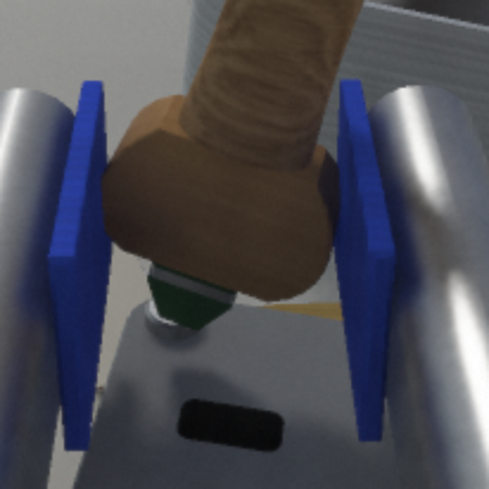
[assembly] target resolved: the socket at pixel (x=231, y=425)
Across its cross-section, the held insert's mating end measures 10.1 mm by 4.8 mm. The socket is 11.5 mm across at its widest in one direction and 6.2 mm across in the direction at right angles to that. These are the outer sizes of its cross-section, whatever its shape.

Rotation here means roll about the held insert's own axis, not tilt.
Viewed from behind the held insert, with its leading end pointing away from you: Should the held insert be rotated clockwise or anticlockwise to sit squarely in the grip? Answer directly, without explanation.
anticlockwise
